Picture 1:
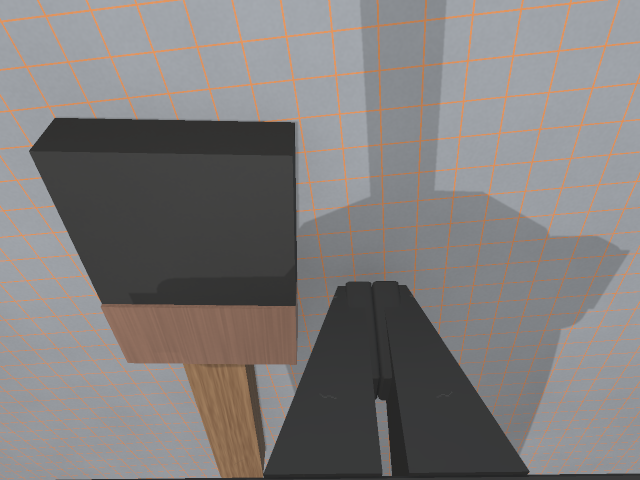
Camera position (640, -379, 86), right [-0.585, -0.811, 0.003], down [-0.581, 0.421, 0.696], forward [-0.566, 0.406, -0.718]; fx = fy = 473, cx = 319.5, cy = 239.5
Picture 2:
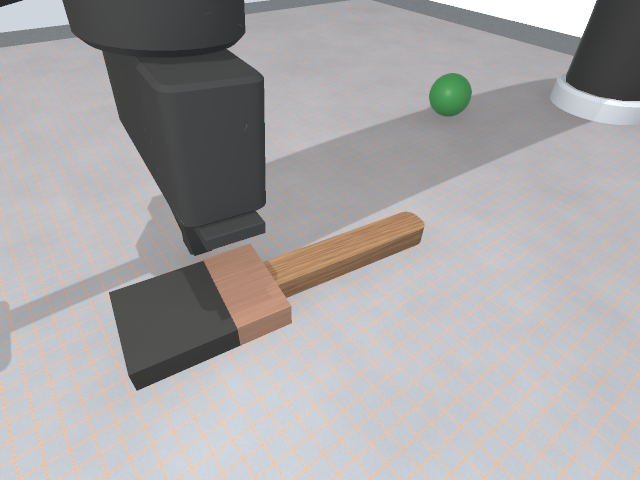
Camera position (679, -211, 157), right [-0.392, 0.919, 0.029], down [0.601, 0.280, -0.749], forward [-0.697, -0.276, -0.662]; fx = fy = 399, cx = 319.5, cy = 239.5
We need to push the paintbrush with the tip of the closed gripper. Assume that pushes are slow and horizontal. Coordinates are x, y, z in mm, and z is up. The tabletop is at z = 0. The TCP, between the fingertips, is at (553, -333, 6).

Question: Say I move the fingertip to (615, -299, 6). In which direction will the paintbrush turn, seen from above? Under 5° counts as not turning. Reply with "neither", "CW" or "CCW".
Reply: CCW
